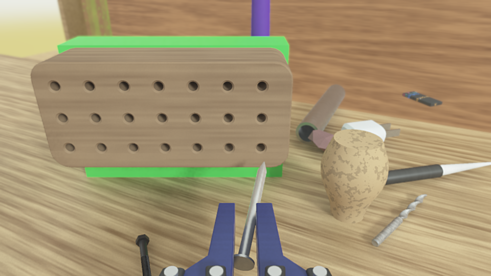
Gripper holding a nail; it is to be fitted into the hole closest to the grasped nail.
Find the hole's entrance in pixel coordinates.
[260, 148]
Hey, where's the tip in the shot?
[264, 162]
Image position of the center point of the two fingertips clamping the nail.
[245, 217]
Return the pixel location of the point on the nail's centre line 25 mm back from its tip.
[256, 196]
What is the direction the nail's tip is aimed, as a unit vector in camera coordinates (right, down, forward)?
[0.19, -0.62, 0.77]
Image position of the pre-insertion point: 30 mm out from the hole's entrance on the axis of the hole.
[263, 176]
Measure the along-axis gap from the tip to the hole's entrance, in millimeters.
15 mm
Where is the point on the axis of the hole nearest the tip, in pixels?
[261, 161]
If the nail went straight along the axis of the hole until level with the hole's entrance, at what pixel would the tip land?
[262, 149]
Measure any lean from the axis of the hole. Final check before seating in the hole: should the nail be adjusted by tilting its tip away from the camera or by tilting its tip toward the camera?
It should be adjusted by tilting its tip 12° away from the camera.
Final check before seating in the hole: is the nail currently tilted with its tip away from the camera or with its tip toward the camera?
It is tilted with its tip 12° toward the camera.
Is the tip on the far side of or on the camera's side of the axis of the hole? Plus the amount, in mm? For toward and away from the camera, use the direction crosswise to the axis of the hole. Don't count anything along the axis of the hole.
Far side, 1 mm
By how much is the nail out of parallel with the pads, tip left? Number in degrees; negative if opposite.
-11
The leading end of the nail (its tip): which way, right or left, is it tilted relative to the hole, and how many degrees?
Right, 12°
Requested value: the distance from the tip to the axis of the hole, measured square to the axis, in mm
1 mm
